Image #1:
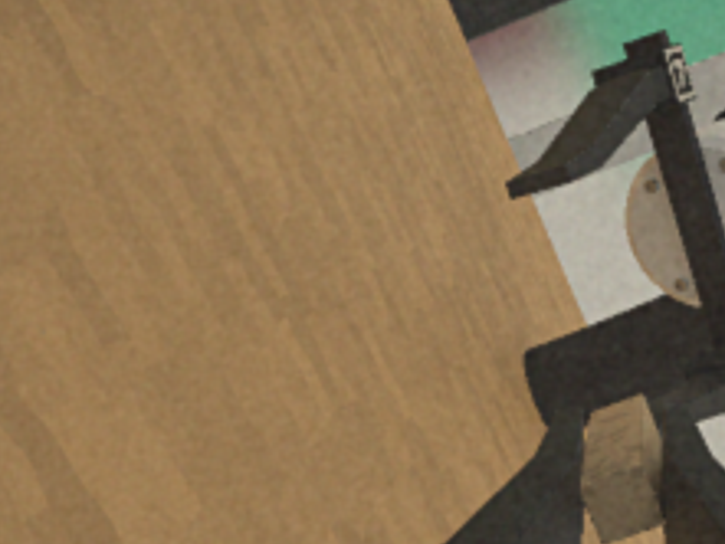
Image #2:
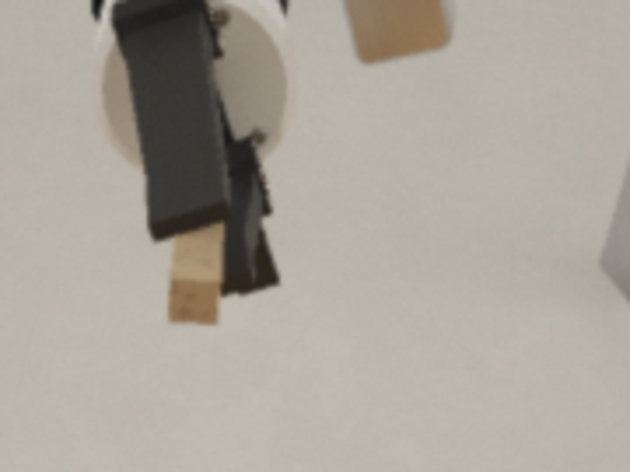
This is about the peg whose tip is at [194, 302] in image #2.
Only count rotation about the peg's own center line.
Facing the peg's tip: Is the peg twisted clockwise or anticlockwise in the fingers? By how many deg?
21.4° clockwise
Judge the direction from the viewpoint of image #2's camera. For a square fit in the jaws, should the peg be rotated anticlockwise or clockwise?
anticlockwise
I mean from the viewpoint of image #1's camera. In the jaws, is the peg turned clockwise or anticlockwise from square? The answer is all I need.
anticlockwise
